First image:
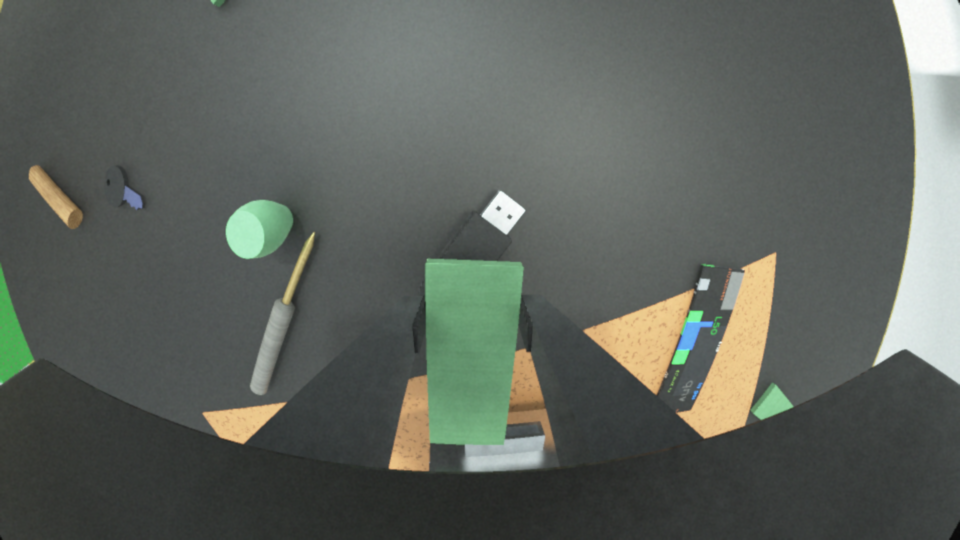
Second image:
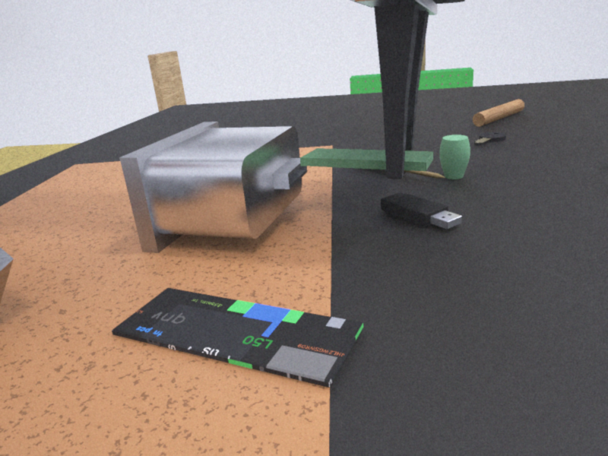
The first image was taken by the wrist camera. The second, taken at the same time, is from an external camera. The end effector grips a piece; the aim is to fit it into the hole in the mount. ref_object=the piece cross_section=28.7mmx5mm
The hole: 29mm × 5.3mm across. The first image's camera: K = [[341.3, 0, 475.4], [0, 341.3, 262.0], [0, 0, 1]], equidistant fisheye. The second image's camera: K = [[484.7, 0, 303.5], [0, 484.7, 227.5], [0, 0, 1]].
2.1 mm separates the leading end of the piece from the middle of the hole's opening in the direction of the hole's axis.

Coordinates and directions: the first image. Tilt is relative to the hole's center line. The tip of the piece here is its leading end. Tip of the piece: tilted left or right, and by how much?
Left by 2.6°
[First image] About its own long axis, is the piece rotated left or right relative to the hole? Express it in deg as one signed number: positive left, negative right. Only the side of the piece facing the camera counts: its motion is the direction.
3.6
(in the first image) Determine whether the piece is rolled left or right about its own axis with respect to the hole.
Left
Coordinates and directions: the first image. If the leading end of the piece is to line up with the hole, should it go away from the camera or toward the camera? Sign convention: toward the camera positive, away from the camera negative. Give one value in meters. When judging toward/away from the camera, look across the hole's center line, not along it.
-0.0073
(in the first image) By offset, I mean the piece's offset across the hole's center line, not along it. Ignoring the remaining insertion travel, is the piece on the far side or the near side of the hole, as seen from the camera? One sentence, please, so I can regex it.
It is on the near side.
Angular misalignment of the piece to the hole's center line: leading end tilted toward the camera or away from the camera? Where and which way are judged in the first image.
Toward
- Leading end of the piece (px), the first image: [466, 440]
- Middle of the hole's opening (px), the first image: [504, 431]
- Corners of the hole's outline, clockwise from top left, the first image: [468, 429], [537, 424], [539, 432], [469, 438]
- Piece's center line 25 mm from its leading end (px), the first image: [469, 392]
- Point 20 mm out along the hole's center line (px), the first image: [506, 396]
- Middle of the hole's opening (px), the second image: [298, 172]
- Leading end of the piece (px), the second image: [308, 156]
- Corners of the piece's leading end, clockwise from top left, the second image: [300, 157], [316, 148], [316, 155], [300, 165]
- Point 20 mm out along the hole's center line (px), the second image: [330, 173]
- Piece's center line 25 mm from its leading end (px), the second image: [348, 158]
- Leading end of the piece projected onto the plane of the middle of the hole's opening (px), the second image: [305, 156]
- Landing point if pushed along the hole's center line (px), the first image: [467, 443]
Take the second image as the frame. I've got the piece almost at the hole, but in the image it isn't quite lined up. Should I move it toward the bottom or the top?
bottom
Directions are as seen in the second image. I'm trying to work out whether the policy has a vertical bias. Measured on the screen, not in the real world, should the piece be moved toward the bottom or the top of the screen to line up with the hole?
Bottom
